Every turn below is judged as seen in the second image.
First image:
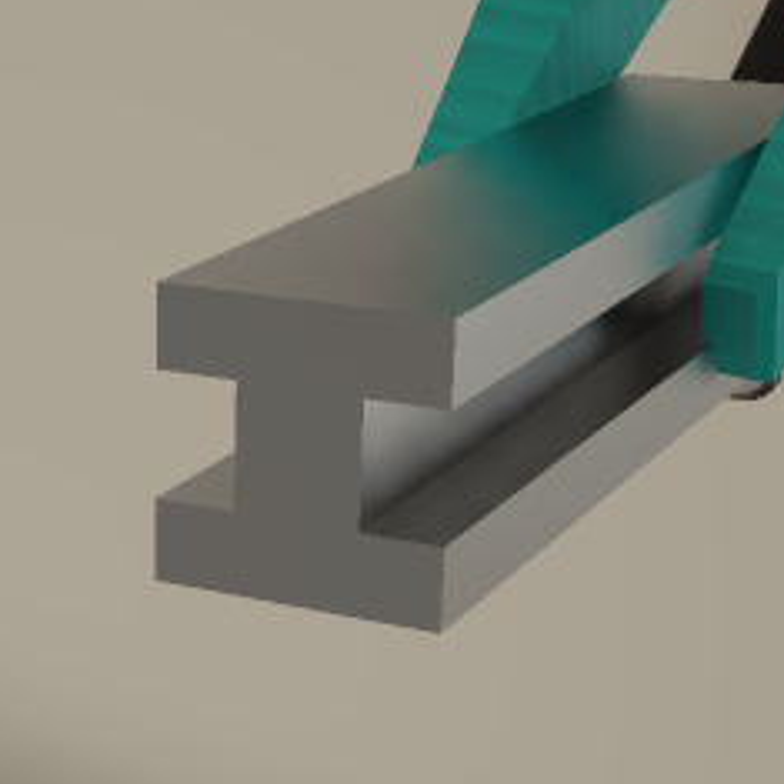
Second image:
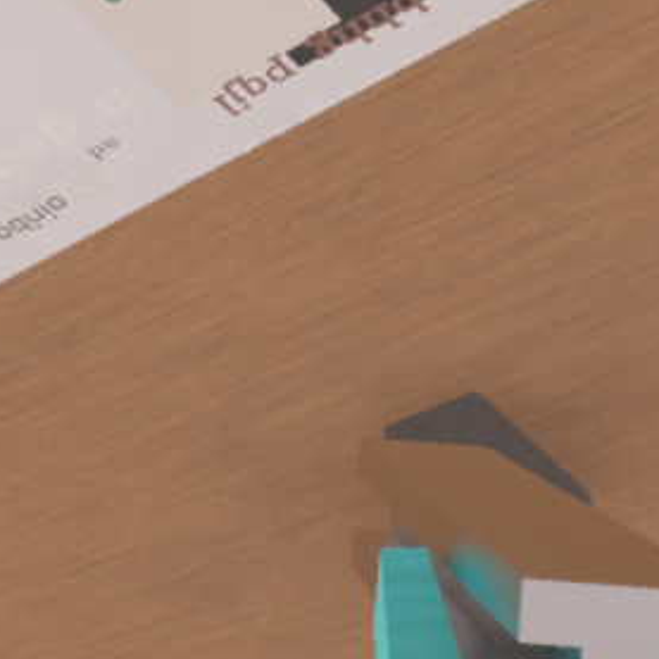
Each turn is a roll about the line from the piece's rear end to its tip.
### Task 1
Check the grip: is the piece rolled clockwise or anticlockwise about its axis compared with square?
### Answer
Clockwise
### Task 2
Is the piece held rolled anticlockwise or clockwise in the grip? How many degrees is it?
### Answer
6° clockwise
